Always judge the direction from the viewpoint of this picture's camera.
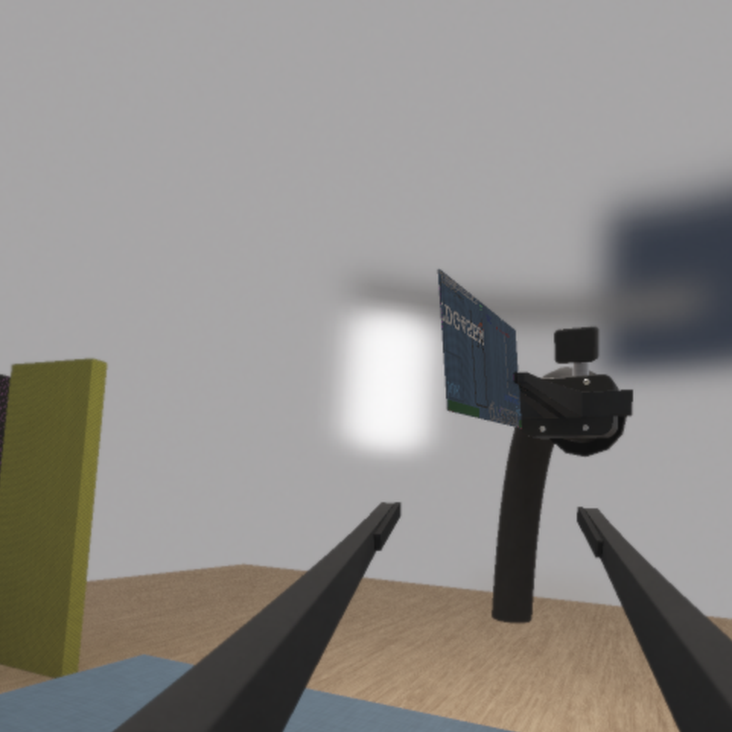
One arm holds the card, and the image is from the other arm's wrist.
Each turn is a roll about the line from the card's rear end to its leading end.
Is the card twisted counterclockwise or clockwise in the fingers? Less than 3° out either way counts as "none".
Counterclockwise

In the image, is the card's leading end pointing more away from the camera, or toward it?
Toward

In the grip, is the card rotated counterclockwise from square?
Yes
